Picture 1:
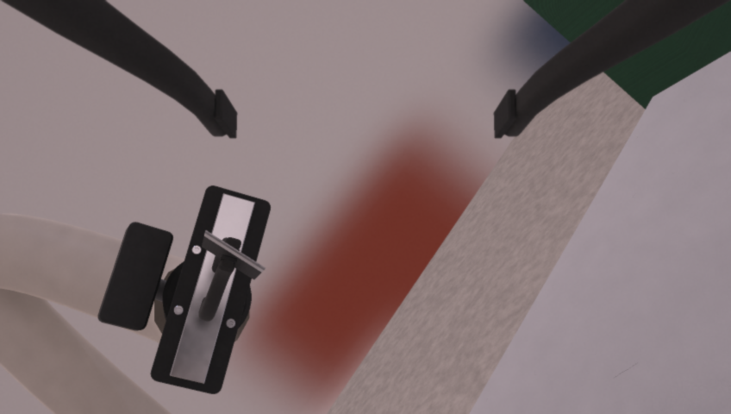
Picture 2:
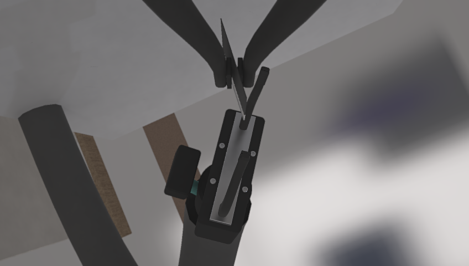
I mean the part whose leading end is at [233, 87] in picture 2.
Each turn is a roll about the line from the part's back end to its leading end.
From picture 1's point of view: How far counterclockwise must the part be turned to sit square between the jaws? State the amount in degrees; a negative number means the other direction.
17
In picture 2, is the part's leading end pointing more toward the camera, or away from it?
Away
